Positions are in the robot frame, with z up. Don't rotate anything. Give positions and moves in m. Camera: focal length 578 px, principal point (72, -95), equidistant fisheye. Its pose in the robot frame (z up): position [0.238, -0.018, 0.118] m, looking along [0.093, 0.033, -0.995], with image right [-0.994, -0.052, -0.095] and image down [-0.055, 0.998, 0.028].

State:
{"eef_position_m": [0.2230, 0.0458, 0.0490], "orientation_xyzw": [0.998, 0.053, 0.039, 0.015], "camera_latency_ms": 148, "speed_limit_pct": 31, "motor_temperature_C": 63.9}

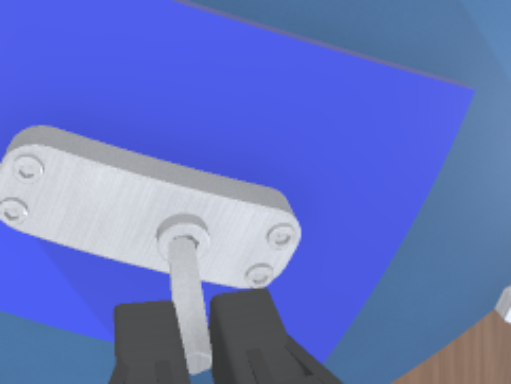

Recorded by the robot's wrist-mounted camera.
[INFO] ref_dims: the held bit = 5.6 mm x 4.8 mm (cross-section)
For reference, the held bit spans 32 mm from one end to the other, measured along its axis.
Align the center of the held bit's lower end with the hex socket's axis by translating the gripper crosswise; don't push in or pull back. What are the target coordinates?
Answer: [0.2219, 0.0479, 0.0490]
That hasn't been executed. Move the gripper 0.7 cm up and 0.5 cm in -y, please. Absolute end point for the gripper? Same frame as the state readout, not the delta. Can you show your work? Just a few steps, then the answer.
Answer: Now at [0.2230, 0.0458, 0.0490]
Move by [0.0000, -0.0050, 0.0070]
x: 0.2230 + 0.0000 = 0.2230
y: 0.0458 - 0.0050 = 0.0408
z: 0.0490 + 0.0070 = 0.0560
=> [0.2230, 0.0408, 0.0560]
